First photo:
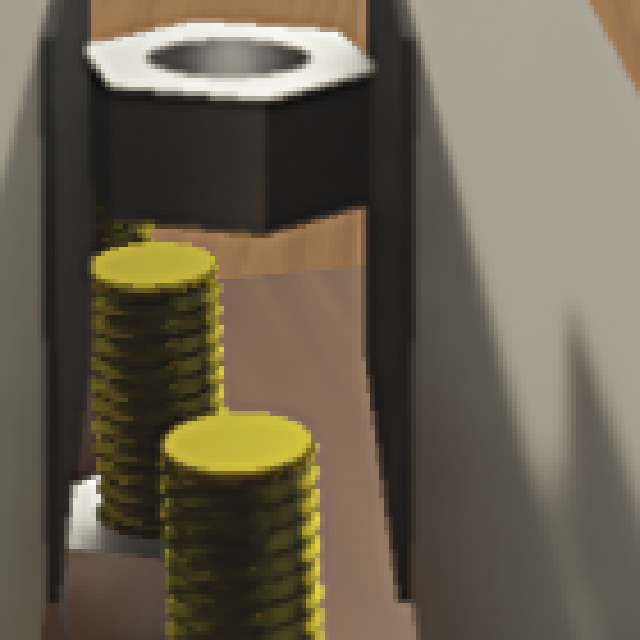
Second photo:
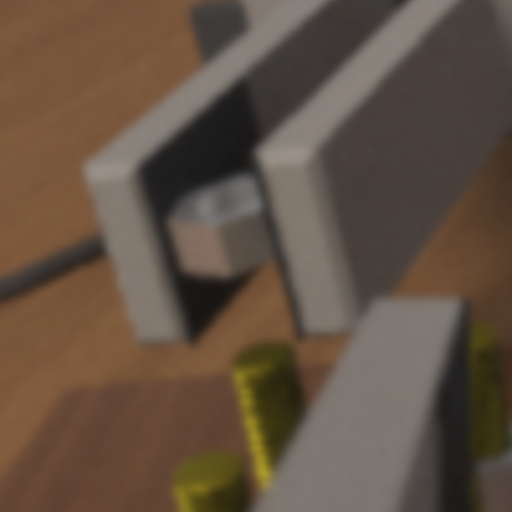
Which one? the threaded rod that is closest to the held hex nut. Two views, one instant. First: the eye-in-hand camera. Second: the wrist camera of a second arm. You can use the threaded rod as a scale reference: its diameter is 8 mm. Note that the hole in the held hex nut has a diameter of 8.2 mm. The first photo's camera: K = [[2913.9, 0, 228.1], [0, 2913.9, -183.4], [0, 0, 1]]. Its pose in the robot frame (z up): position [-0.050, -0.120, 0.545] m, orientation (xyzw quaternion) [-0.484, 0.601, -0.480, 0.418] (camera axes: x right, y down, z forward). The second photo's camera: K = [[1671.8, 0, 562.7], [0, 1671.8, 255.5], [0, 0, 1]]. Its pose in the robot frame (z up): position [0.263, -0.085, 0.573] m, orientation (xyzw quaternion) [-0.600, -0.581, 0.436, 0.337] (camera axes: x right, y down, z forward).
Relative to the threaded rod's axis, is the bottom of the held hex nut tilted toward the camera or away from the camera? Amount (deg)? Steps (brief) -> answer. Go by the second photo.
Bottom at [243, 252]
10 mm back along its center line: [221, 175]
If it were straight, that would be at [225, 174]
The difference has a component of 0.1 px toward the camera
At about 2.72 px/mm, that's 0.1 / 2.72 = 0.0 mm
Its upper end leans asin(0.0 / 10) = 0° that way
Answer: 0°

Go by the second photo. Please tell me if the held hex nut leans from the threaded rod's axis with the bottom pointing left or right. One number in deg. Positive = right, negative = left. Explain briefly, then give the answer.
Bottom at [243, 252]
10 mm back along its center line: [221, 175]
If it were straight, that would be at [225, 174]
The difference has a component of 3.8 px left
At about 8.71 px/mm, that's 3.8 / 8.71 = 0.4 mm
Its upper end leans asin(0.4 / 10) = 2° that way, so its bottom points right
Answer: +2
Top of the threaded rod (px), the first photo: [237, 441]
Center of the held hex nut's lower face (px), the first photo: [228, 193]
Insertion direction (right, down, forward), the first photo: [0.04, 0.98, 0.19]
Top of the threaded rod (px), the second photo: [263, 354]
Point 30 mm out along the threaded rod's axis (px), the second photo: [210, 122]
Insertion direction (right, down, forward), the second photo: [0.13, 0.91, 0.39]
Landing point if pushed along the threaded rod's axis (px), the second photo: [265, 350]
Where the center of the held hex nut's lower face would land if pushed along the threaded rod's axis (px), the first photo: [238, 448]
